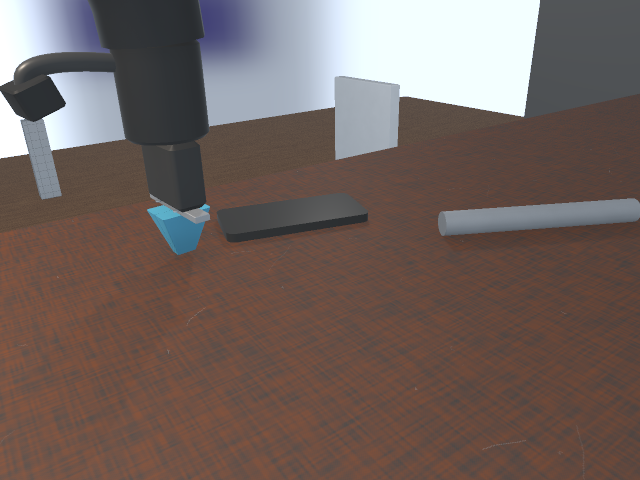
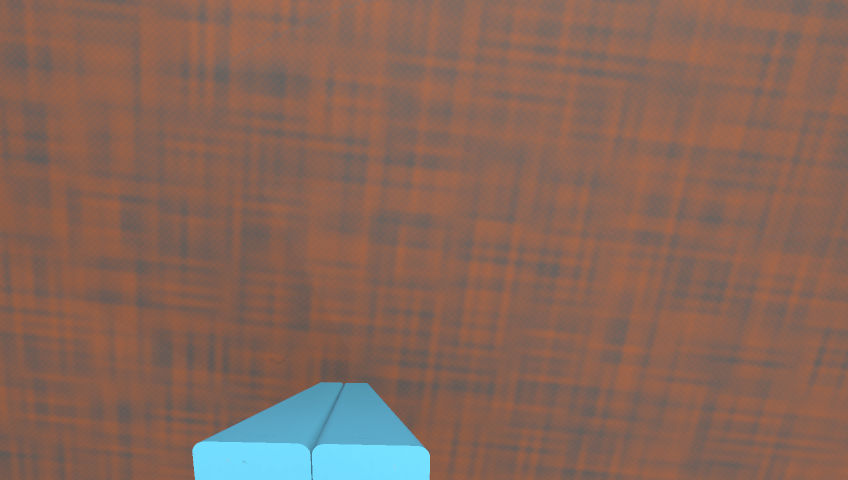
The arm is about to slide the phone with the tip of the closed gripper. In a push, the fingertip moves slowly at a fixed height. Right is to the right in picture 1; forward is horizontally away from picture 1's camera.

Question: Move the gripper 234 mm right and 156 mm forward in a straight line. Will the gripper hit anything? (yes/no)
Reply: yes
